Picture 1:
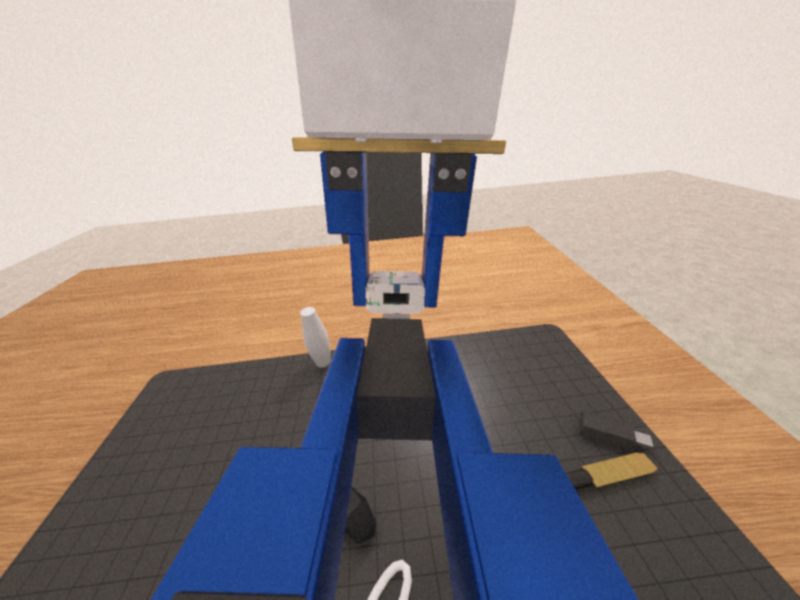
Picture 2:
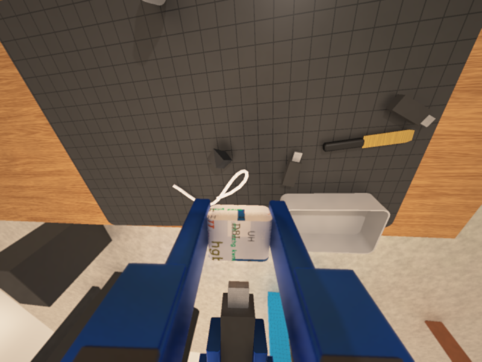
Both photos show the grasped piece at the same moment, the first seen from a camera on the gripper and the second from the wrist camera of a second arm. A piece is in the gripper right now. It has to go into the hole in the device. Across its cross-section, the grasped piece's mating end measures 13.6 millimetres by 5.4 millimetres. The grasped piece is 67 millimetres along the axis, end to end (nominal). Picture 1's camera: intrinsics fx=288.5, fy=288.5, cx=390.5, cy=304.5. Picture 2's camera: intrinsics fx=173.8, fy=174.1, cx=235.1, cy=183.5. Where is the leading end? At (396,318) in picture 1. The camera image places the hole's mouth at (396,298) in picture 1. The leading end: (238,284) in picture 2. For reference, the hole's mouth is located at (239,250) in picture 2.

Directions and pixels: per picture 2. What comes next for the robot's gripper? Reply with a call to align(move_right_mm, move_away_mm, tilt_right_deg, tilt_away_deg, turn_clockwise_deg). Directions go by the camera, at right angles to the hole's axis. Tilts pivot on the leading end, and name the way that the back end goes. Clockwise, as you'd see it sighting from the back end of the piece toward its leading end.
align(0.0, 0.1, 0, 0, 0)
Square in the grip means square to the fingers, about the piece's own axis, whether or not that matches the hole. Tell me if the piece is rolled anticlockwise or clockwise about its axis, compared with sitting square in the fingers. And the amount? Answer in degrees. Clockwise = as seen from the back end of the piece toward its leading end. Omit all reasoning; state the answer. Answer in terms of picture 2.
0 deg
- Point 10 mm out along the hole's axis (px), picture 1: (396,305)
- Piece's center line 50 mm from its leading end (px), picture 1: (395,381)
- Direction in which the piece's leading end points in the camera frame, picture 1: [0.02, -0.40, 0.92]
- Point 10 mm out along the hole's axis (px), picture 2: (239,263)
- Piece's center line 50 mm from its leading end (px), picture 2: (236,337)
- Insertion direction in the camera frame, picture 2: [0.02, -0.95, -0.31]
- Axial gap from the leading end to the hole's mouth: 0.026 m
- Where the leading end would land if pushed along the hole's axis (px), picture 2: (239,250)
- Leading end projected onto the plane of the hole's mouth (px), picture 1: (396,298)
